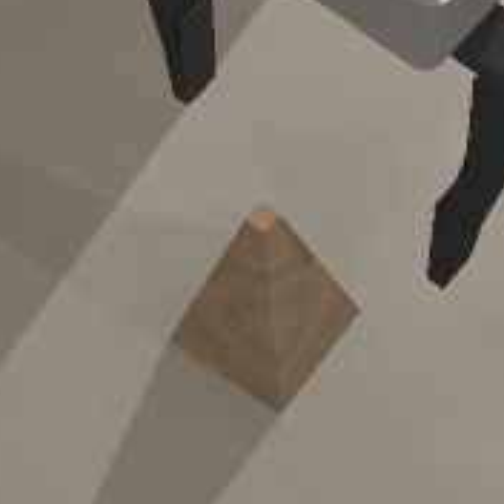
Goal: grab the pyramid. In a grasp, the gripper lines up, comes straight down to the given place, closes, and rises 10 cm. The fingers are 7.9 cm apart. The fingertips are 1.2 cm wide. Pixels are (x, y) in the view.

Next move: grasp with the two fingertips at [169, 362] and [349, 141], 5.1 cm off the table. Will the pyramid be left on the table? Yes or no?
No
